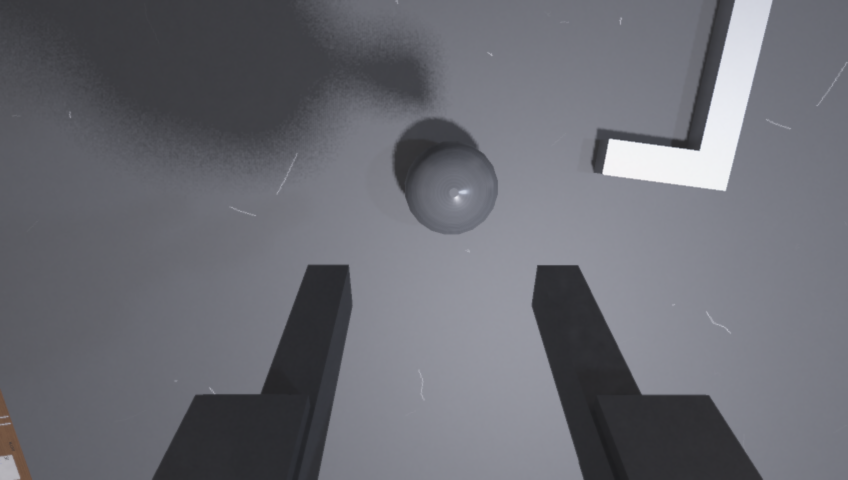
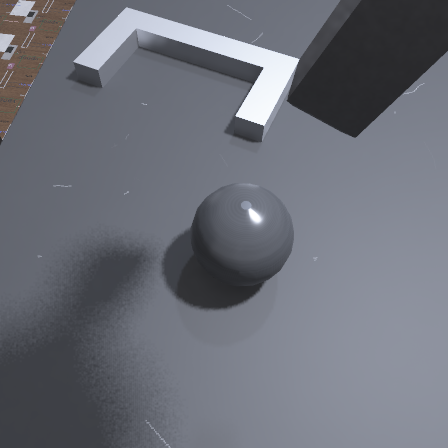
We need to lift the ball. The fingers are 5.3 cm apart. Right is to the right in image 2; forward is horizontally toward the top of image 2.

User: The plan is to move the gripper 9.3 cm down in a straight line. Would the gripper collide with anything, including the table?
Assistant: No.
